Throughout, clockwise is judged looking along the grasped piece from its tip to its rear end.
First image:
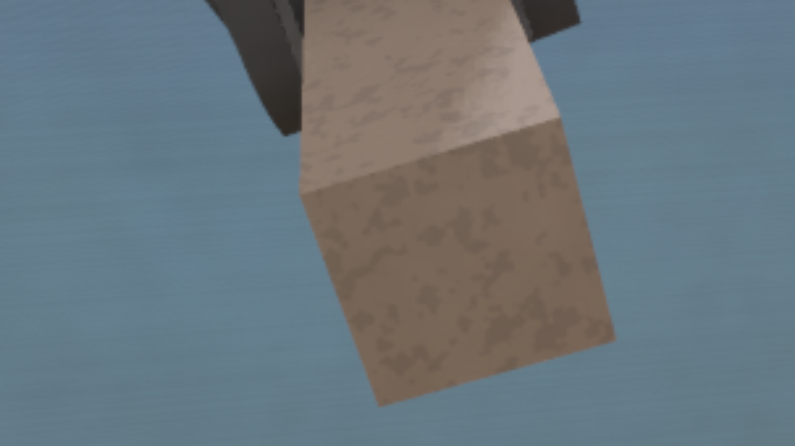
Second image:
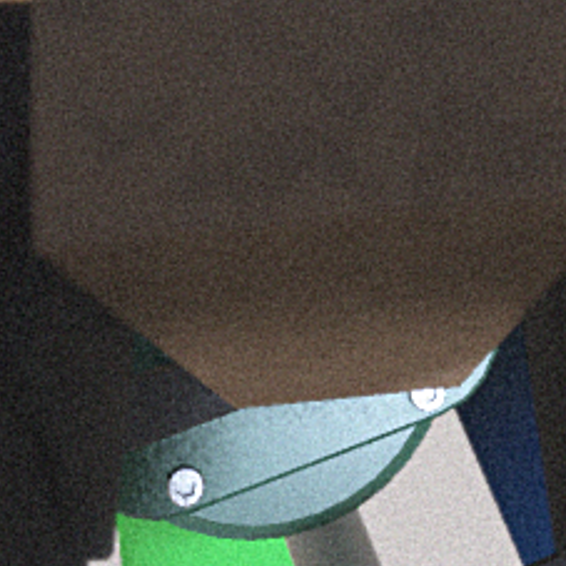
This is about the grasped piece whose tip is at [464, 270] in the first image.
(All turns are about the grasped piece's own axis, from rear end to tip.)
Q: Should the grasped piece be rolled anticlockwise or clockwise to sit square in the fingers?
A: anticlockwise
